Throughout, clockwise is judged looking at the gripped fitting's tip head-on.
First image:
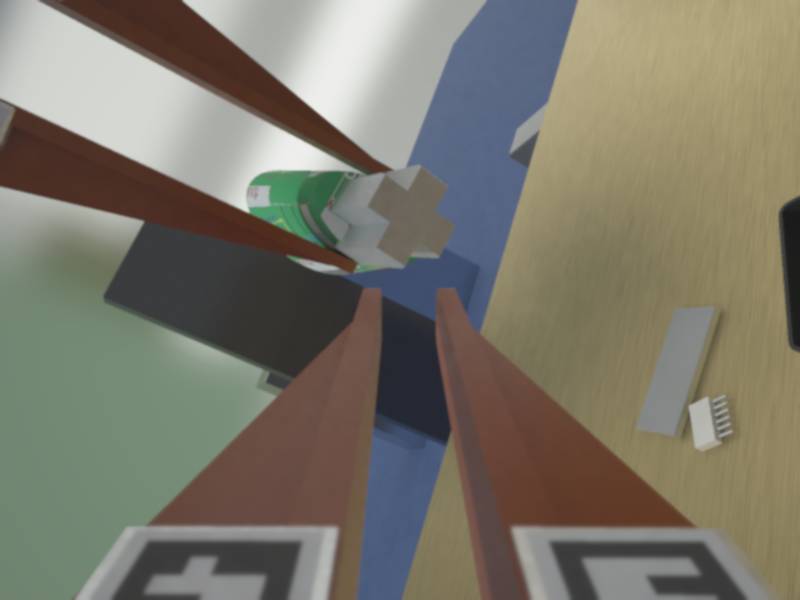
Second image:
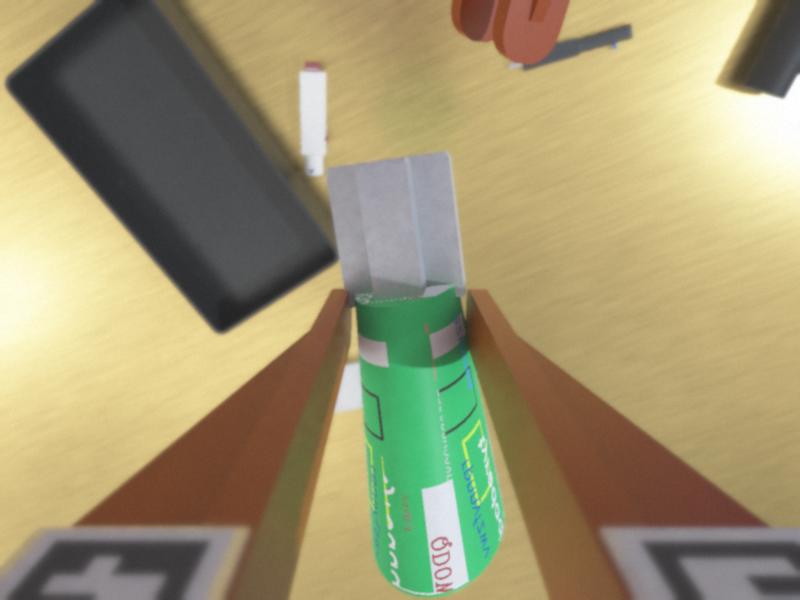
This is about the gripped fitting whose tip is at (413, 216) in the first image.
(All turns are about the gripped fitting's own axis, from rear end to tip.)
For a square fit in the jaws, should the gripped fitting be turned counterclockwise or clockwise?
Counterclockwise
